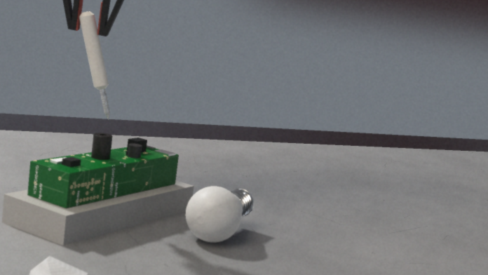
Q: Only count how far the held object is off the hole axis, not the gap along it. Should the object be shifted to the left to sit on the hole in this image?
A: Yes

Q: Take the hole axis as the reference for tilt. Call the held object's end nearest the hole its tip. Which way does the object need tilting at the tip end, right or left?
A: Left

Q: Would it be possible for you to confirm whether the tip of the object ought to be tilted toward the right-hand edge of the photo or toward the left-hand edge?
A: It ought to be tilted toward the left-hand edge.

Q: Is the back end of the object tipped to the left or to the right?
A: left
